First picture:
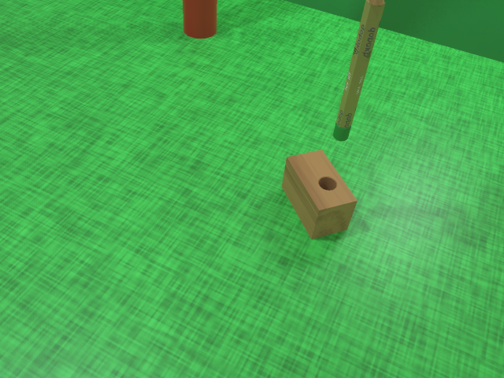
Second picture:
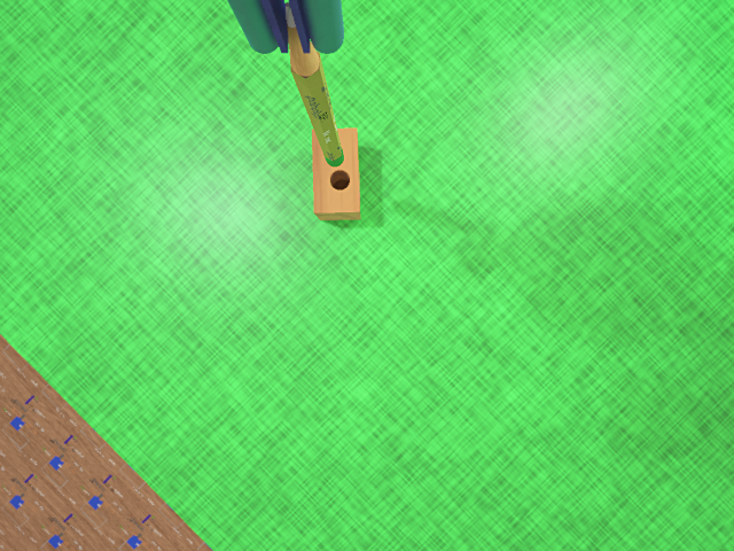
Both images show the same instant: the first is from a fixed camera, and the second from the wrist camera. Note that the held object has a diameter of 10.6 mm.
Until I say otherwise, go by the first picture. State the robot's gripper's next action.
It's lined up and straight, so guide it straight in.
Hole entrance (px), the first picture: (327,183)
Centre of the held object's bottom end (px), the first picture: (340,137)
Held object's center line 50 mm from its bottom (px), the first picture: (356,74)
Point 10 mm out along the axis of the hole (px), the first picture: (330,173)
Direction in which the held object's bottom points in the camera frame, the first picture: [-0.06, 0.69, 0.73]
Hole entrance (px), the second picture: (339,180)
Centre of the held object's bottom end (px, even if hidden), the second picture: (335,158)
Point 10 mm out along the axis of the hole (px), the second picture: (338,176)
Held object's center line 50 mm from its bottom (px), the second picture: (323,122)
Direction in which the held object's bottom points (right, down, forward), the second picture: [0.01, 0.00, 1.00]
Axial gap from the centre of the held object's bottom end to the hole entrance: 45 mm
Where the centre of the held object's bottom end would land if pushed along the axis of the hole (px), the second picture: (340,178)
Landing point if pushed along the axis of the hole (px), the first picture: (328,182)
